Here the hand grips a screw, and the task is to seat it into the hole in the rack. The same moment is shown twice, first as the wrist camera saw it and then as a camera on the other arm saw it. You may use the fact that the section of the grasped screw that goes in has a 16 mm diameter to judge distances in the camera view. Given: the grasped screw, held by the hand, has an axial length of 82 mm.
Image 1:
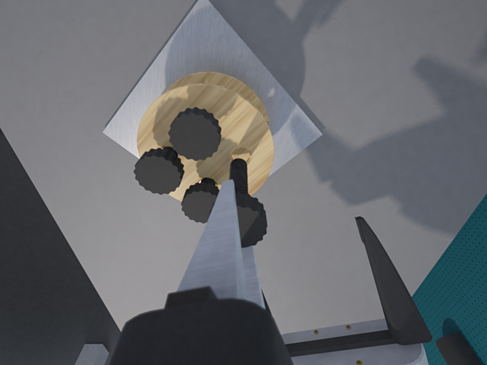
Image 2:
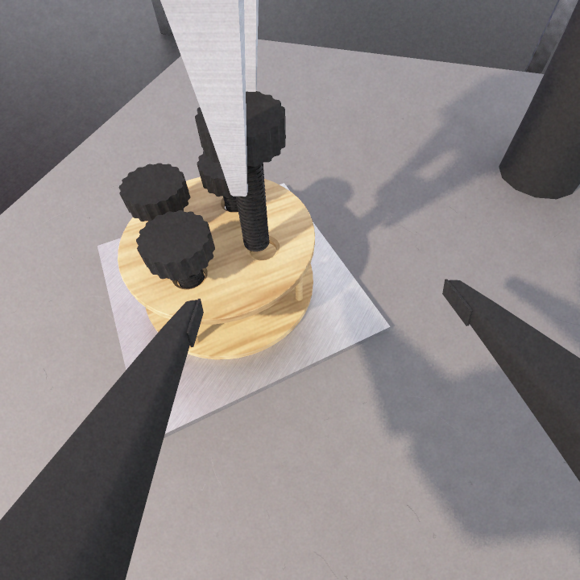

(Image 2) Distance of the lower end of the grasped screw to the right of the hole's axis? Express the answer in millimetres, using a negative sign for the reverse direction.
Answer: -3
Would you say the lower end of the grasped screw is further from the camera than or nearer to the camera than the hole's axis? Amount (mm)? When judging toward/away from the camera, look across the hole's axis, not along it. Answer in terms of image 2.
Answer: nearer, 3 mm
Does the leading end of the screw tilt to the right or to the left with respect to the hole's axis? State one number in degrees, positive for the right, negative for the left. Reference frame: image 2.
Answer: -1
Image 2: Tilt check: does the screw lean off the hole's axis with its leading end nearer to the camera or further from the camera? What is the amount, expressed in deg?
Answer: 0 degrees
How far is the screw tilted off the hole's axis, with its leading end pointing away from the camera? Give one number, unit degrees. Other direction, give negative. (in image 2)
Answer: 0
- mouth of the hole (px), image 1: [240, 156]
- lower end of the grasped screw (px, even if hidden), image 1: [238, 165]
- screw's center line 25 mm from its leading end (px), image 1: [238, 180]
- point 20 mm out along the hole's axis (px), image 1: [240, 168]
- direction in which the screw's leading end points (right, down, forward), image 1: [-0.01, -0.56, 0.83]
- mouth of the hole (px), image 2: [262, 247]
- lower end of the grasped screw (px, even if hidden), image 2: [256, 242]
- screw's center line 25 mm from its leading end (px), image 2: [252, 211]
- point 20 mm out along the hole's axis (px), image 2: [259, 224]
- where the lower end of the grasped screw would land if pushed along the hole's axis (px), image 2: [257, 251]
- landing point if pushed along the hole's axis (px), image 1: [238, 160]
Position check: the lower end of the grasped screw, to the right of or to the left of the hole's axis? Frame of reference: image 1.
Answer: left
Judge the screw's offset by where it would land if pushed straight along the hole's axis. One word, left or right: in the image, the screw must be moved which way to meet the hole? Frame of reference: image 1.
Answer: right
